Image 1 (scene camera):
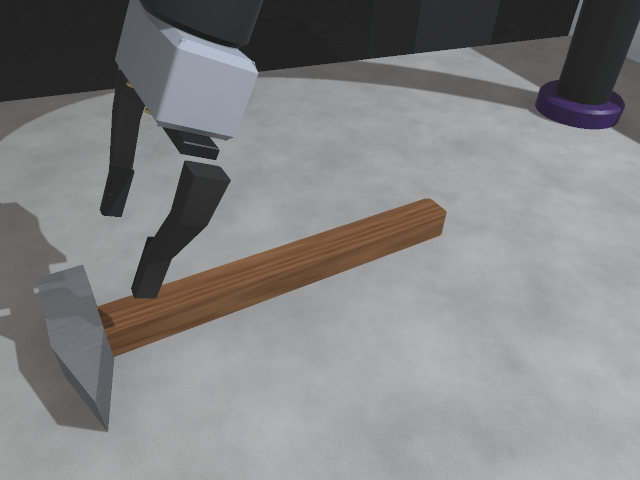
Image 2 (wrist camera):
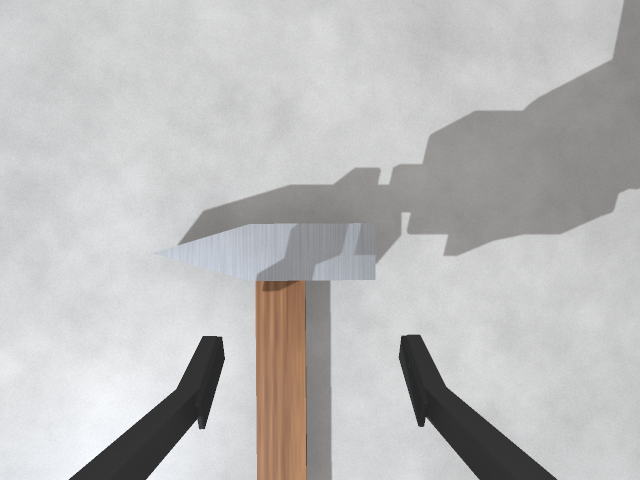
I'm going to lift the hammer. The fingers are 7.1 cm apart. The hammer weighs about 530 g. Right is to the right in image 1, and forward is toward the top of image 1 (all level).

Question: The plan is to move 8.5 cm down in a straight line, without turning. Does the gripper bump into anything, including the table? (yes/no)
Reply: yes
